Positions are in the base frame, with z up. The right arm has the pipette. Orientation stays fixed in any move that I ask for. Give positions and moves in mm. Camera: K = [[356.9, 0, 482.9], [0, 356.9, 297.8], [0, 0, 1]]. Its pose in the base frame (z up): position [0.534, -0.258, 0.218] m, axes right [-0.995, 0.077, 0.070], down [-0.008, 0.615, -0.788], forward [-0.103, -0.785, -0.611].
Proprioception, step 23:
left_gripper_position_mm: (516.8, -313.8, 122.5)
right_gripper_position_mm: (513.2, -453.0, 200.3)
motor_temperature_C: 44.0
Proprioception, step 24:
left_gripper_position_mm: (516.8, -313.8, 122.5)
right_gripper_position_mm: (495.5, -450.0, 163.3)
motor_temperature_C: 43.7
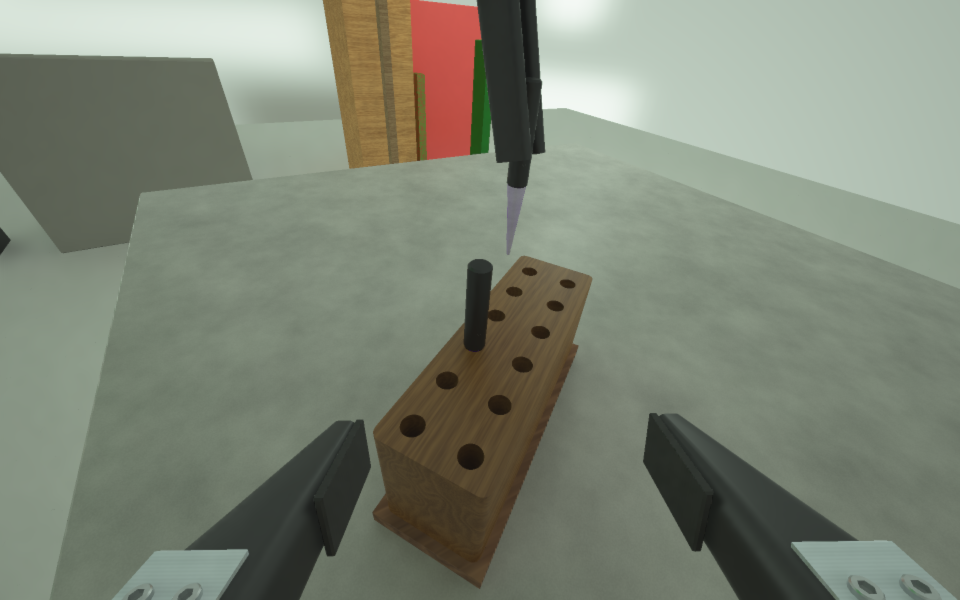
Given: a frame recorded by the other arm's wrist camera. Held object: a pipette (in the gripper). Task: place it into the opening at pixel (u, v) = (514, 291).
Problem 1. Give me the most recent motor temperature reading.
43.7 C
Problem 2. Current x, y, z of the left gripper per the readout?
(516.8, -313.8, 122.5)
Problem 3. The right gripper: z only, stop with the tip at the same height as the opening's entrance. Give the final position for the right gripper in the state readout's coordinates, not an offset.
(495.5, -450.0, 140.7)
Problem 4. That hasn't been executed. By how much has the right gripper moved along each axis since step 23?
(-17.7, 3.0, -37.0)
